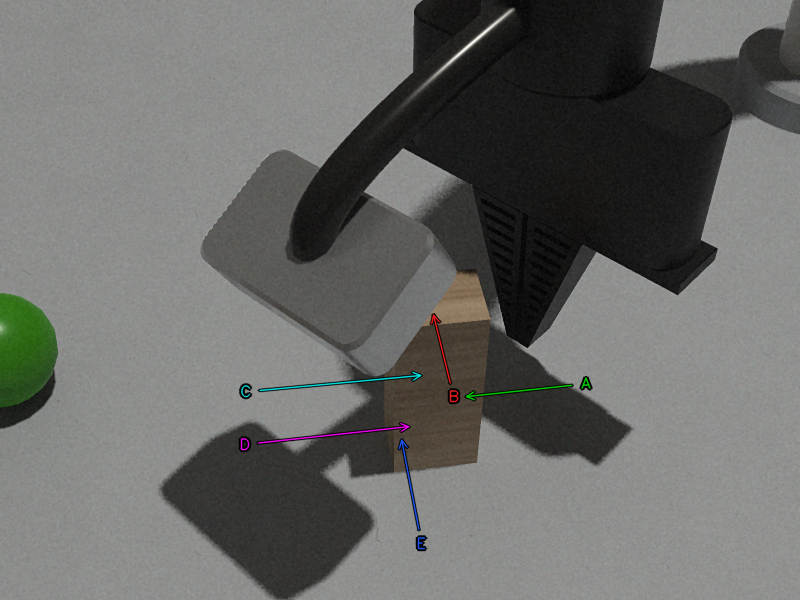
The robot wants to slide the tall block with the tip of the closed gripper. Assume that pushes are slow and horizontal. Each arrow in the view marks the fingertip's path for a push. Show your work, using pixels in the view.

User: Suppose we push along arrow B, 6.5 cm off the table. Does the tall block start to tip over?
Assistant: Center of mass: (433, 374)
Path: (450, 383) to (433, 315)
The push is 6.5 cm up, and the edge of the base is 1.3 cm past the center of mass.
Tipping takes table friction over about 0.2, and most tables have more.
Answer: Yes.
